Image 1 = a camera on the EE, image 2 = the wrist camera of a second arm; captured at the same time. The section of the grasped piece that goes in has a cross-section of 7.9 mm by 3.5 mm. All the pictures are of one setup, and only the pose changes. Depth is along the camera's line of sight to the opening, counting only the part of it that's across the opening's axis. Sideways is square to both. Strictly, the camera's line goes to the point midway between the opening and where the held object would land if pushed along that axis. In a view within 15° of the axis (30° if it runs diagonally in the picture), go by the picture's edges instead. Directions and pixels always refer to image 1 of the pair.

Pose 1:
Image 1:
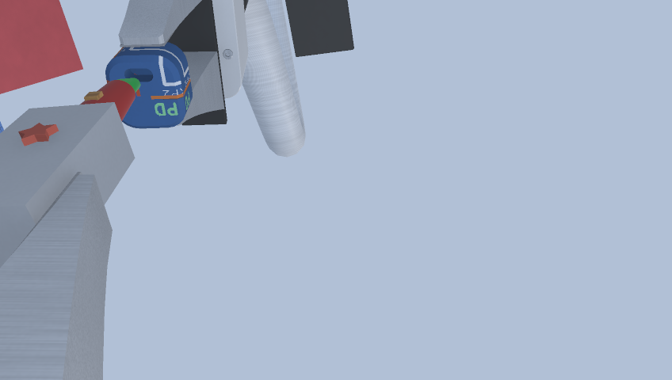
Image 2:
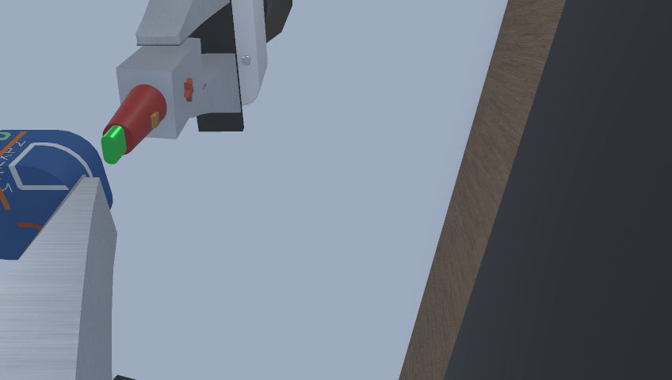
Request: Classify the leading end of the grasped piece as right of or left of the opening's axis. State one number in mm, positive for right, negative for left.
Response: -0.1
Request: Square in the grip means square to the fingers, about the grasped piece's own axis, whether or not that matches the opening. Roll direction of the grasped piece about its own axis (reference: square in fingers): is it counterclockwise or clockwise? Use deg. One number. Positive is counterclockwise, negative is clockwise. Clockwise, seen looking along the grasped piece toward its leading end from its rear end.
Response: 5
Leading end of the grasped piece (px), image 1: [128, 83]
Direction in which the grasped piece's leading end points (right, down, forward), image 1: [0.01, -0.57, 0.82]

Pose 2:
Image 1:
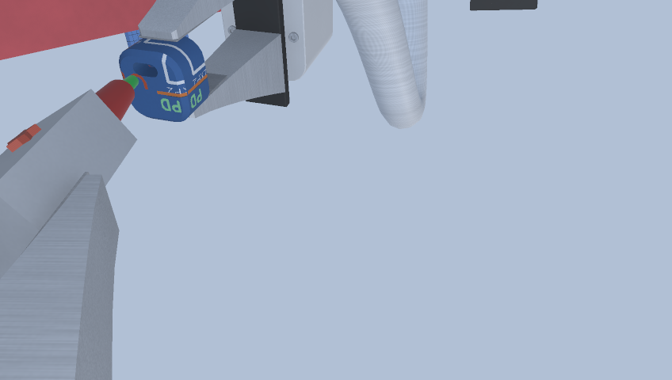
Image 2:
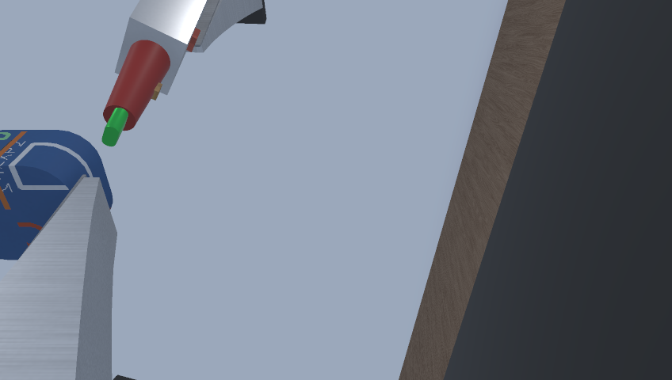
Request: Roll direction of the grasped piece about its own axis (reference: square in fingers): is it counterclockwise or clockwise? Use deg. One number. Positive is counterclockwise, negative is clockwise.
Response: 30
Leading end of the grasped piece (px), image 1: [127, 83]
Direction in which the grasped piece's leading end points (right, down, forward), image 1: [0.01, -0.57, 0.82]
